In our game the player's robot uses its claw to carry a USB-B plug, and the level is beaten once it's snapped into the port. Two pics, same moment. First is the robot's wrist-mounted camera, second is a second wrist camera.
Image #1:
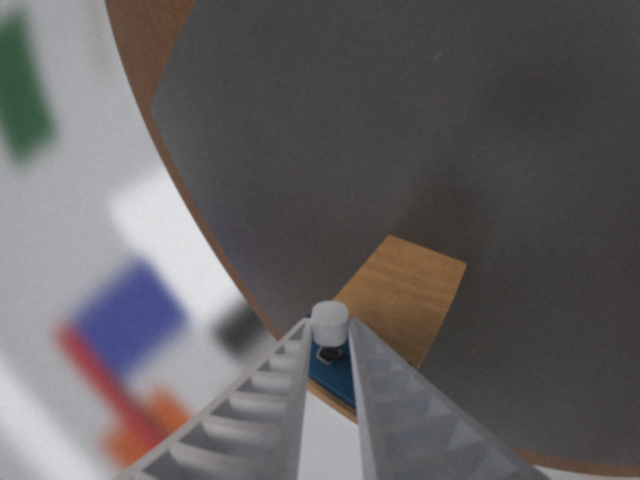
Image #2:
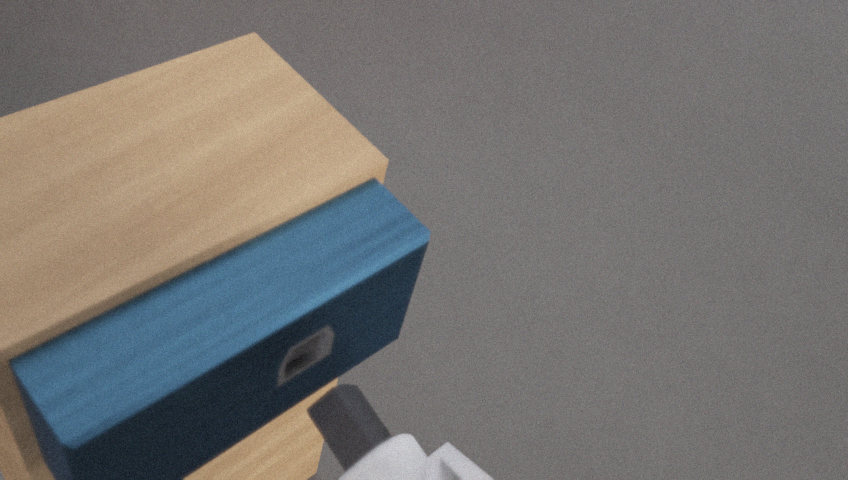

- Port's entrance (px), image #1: (328, 353)
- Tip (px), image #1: (330, 346)
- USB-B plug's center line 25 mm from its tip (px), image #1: (330, 319)
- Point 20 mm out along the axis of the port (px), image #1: (322, 335)
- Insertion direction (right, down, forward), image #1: [0.15, 0.76, 0.64]
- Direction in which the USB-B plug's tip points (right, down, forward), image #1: [0.04, 0.77, 0.64]
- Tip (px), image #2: (328, 398)
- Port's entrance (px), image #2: (306, 353)
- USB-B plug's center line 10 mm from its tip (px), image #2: (363, 450)
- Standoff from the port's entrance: 8 mm
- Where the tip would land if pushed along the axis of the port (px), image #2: (298, 362)
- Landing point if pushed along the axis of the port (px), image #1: (332, 353)

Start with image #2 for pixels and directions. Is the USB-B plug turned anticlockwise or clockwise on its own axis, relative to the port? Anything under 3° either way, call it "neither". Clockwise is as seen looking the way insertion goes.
Anticlockwise

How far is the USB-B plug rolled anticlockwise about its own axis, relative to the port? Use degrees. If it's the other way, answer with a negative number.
+39

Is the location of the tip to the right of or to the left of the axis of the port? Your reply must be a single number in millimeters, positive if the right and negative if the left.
-2

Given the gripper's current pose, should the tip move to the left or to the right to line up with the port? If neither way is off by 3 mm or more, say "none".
none

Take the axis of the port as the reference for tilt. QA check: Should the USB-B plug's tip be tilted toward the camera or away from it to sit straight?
The tip should be tilted 2° away from the camera.

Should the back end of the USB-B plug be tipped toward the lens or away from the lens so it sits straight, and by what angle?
Toward the lens, 2°

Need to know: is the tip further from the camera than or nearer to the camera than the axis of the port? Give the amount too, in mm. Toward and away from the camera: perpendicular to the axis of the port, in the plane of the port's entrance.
Further, 1 mm

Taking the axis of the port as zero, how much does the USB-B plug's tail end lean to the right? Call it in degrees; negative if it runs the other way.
-6

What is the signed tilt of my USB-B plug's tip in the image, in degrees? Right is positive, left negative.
6°
